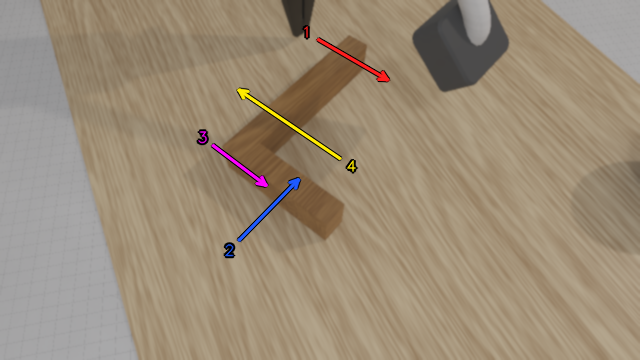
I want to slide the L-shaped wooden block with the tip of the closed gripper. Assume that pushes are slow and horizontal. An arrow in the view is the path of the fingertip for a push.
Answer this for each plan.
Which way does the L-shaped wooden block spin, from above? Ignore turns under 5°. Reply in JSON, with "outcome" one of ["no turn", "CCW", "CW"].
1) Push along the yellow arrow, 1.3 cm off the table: {"outcome": "no turn"}
